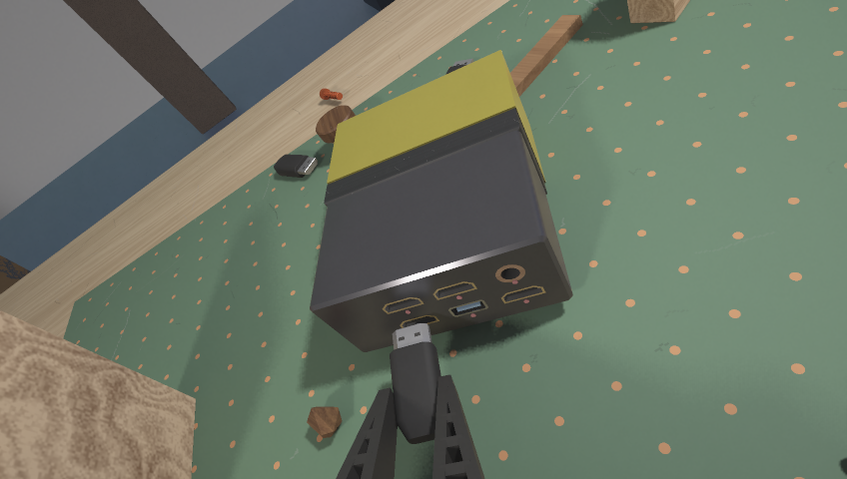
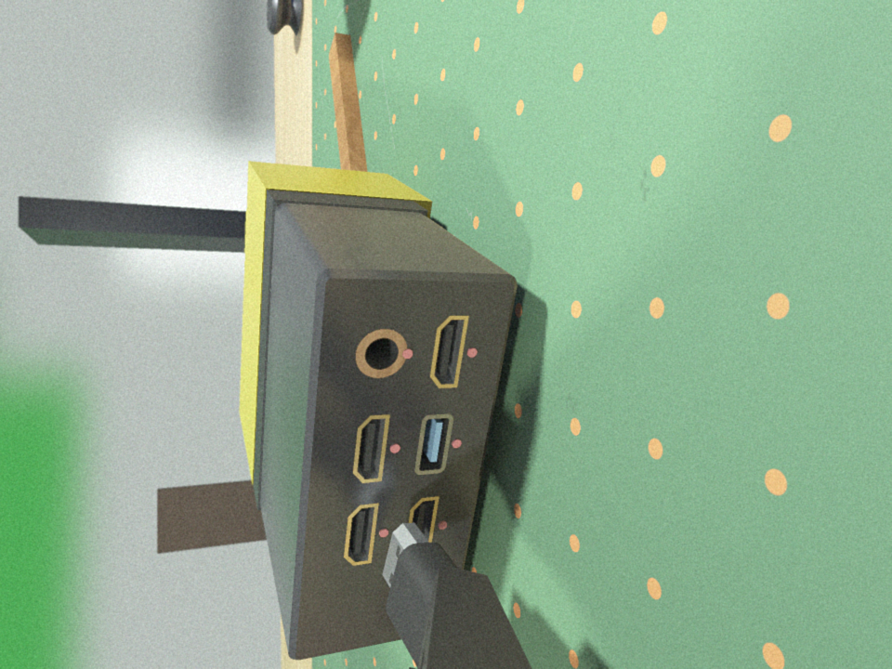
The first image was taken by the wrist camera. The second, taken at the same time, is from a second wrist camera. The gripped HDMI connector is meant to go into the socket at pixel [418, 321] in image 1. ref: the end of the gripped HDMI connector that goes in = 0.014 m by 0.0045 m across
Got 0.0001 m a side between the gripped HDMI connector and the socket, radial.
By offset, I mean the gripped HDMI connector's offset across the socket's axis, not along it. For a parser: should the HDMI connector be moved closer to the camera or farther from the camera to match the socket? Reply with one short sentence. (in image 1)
It should be moved farther from the camera.
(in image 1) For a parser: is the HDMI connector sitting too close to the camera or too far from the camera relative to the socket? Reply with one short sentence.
It is too close to the camera.
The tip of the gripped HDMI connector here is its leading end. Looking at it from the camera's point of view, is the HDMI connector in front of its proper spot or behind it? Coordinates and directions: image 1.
front
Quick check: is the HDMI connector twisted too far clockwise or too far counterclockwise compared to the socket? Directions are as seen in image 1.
clockwise
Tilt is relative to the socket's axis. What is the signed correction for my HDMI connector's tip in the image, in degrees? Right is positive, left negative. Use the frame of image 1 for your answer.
7.2°
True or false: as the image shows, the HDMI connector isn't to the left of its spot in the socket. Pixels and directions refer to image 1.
False
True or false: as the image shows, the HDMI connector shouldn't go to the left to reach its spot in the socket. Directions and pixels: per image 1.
True
